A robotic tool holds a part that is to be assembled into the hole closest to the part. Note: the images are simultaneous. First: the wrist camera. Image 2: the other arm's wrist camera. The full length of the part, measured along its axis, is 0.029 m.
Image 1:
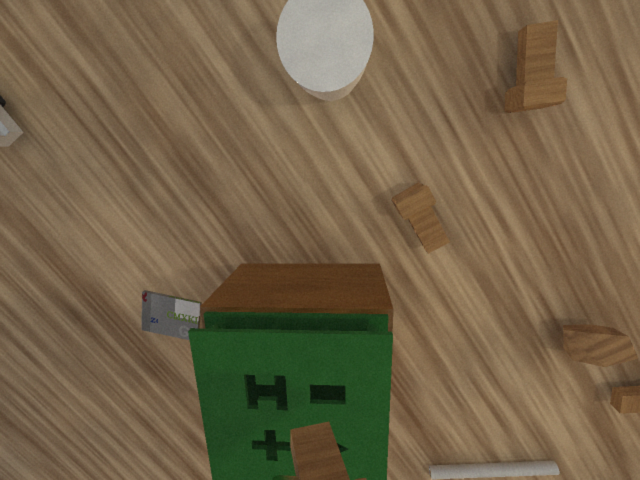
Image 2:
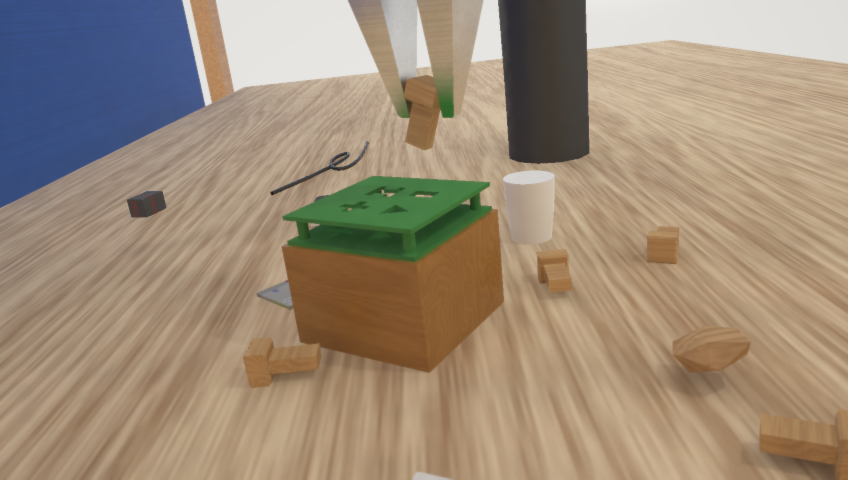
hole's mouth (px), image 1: [327, 394]
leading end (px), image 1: [310, 435]
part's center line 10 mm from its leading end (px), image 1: [319, 468]
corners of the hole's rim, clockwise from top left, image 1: [309, 384], [345, 385], [345, 404], [309, 403]
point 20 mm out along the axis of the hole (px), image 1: [323, 447]
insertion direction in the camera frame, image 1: [0.07, -0.28, 0.96]
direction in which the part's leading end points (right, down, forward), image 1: [-0.26, -0.24, 0.93]
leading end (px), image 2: [418, 145]
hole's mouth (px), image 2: [423, 194]
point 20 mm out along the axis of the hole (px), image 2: [418, 150]
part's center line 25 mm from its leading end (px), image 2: [429, 90]
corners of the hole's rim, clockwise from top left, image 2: [407, 195], [417, 190], [439, 192], [430, 197]
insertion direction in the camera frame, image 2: [0.10, 0.93, 0.34]
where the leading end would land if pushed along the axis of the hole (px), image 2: [423, 190]
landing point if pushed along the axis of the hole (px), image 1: [317, 381]
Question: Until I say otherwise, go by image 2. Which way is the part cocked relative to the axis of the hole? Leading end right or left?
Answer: left
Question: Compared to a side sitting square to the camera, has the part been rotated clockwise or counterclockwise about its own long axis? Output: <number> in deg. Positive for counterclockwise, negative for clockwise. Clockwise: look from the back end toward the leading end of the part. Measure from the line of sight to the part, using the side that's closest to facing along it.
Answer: -31
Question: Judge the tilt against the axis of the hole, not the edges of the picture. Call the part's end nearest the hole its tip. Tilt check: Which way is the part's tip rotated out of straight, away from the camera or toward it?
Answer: The tip is rotated 10° away from the camera.
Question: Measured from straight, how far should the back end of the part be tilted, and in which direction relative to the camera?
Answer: 10°, away from the camera
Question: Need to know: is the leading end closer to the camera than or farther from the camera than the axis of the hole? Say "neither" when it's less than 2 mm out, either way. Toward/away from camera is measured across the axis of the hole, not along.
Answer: farther
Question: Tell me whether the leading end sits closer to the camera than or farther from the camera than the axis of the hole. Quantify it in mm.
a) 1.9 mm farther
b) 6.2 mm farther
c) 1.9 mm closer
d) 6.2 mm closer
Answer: b
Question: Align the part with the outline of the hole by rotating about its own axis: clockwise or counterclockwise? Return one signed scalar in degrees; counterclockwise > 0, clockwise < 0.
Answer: 2
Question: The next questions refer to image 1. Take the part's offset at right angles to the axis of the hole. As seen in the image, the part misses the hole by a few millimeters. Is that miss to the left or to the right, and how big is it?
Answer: To the left, 3.9 mm
